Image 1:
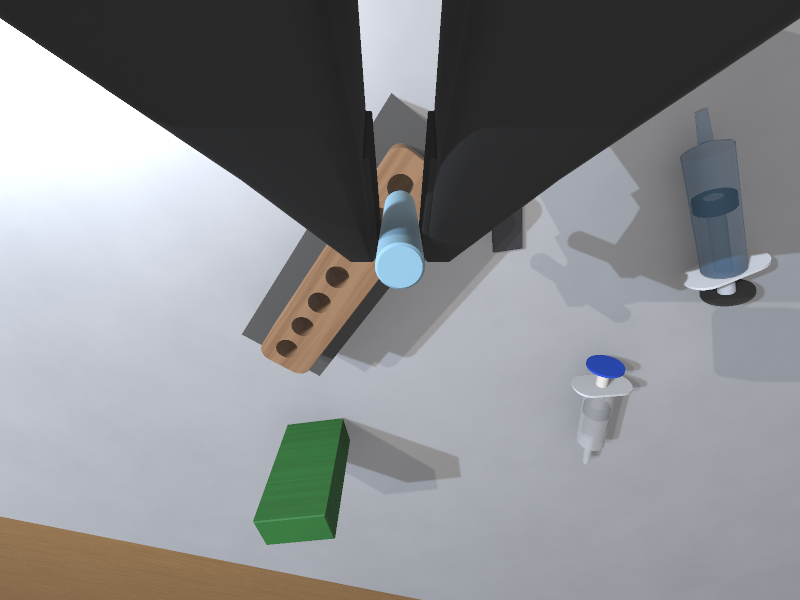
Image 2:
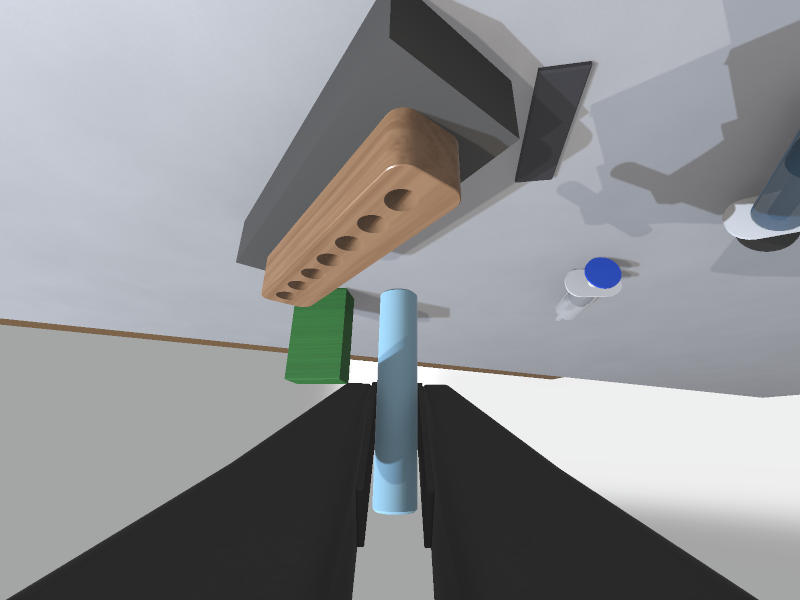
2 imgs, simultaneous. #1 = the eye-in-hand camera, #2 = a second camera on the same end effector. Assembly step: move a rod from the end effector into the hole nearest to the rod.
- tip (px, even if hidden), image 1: (399, 206)
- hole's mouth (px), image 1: (400, 187)
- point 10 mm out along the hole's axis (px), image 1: (400, 193)
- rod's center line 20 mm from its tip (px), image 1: (399, 224)
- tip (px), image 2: (398, 294)
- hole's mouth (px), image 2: (401, 200)
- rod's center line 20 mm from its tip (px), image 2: (397, 373)
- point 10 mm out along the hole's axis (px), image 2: (400, 230)
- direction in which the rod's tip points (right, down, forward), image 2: [0.02, -0.93, 0.37]
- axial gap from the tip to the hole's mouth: 29.4 mm
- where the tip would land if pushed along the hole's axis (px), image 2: (400, 200)
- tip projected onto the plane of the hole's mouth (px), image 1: (399, 188)
